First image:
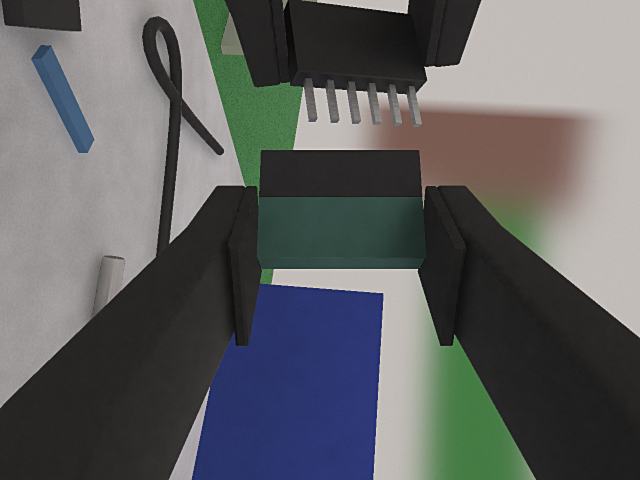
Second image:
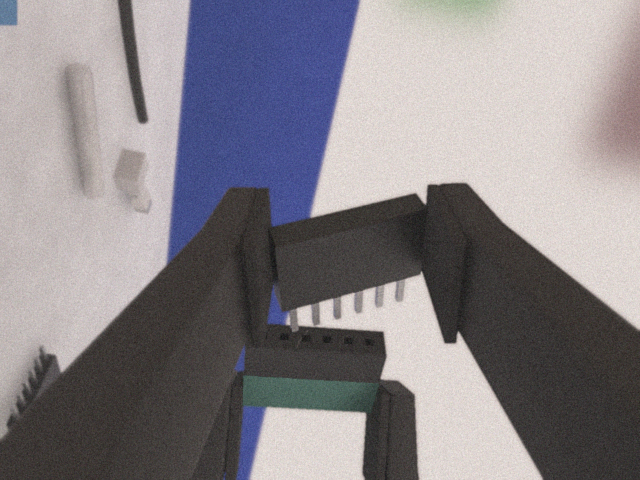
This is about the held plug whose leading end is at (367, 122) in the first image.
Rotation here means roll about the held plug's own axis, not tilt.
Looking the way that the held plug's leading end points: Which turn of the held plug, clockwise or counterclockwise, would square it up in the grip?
Clockwise

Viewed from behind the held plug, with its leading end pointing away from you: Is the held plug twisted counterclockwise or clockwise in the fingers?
Counterclockwise

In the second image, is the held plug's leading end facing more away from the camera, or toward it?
Away
